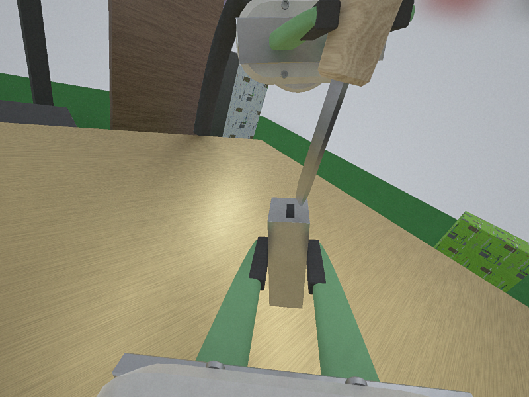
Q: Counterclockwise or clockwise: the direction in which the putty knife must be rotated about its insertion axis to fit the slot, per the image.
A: clockwise
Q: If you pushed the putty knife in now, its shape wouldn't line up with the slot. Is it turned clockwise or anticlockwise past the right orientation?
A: It's turned anticlockwise past it.
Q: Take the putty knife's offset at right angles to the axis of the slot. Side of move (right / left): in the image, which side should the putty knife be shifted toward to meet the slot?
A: Left
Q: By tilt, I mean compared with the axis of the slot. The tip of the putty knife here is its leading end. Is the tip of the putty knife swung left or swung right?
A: It's swung left.
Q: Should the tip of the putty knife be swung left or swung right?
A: It should be swung right.
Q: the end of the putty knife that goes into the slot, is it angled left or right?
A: left
